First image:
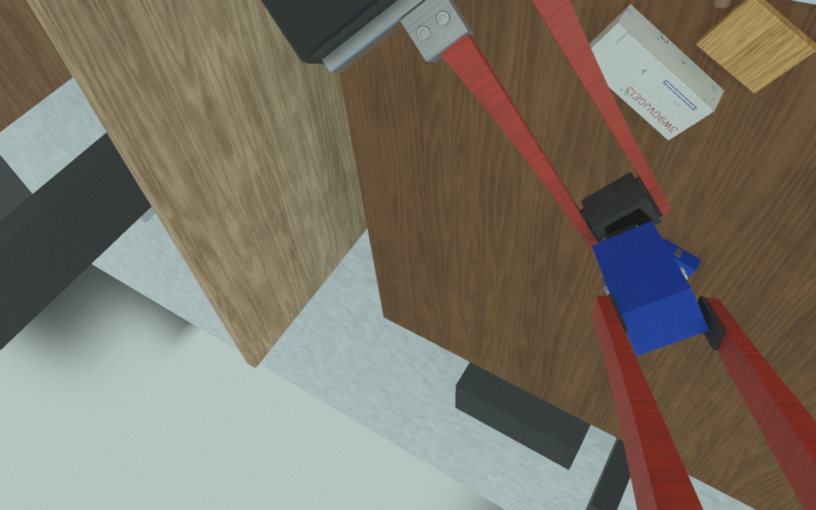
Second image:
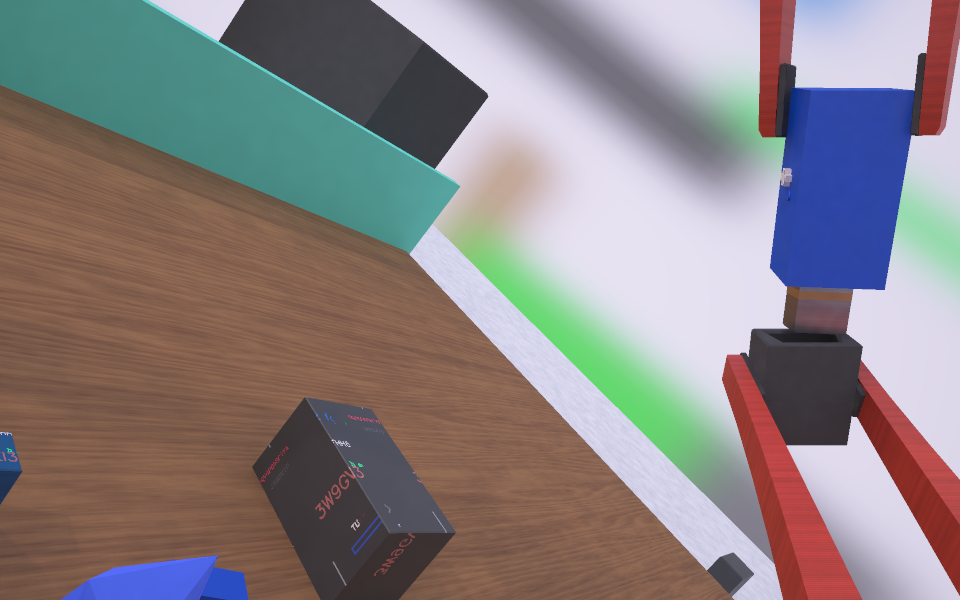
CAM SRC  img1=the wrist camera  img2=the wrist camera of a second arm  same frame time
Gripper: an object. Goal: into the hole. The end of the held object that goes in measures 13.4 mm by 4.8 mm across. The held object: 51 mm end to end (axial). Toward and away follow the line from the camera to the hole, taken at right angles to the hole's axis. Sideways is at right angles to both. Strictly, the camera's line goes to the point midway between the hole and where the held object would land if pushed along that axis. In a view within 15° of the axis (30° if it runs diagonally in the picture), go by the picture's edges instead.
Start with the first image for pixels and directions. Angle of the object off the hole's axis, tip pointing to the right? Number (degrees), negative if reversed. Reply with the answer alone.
0.3
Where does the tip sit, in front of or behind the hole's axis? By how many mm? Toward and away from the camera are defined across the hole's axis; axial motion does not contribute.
Behind, 2 mm
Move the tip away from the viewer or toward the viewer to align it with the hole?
Toward
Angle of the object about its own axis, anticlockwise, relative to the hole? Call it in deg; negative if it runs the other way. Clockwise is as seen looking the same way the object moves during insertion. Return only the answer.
-7.2
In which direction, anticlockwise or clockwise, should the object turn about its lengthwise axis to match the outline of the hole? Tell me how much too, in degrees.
Anticlockwise, 7.2 degrees
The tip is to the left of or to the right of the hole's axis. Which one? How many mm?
Left, 3 mm
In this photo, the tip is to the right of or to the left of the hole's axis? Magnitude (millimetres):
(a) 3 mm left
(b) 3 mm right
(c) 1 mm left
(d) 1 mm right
a
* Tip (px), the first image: (621, 235)
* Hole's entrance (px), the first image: (627, 225)
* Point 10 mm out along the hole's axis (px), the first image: (634, 239)
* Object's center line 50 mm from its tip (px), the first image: (662, 320)
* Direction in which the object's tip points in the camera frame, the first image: [0.08, -0.48, 0.87]
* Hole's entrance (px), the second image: (805, 336)
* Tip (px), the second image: (816, 330)
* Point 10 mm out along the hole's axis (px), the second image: (811, 292)
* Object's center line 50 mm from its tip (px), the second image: (850, 95)
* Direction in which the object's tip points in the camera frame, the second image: [0.00, 0.95, 0.31]
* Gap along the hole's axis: 1 mm
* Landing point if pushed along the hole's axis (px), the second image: (816, 333)
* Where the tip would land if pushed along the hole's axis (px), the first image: (621, 234)
